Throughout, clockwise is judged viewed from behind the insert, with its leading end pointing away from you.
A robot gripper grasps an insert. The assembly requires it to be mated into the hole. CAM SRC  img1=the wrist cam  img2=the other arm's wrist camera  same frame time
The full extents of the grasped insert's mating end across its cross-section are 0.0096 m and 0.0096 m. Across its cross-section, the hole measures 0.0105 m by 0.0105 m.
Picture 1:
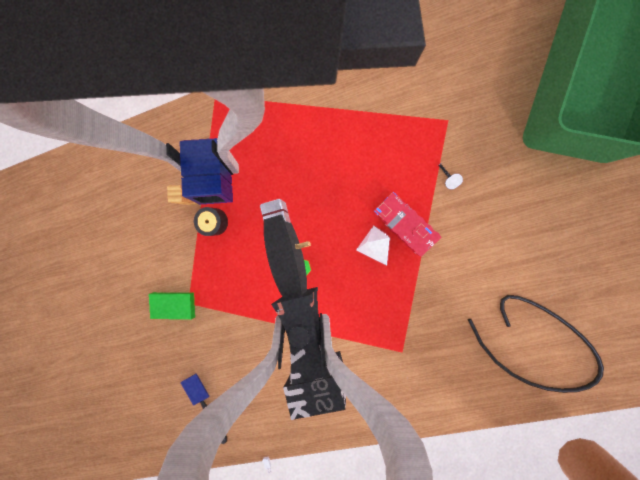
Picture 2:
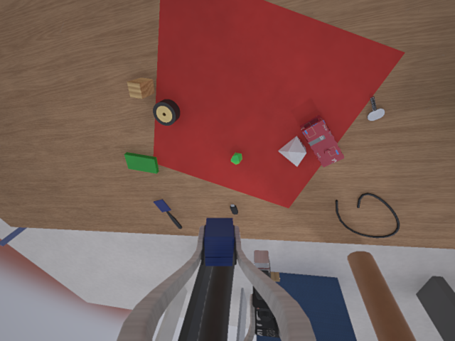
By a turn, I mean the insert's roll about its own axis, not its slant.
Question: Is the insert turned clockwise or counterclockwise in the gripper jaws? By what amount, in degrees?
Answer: 11° counterclockwise
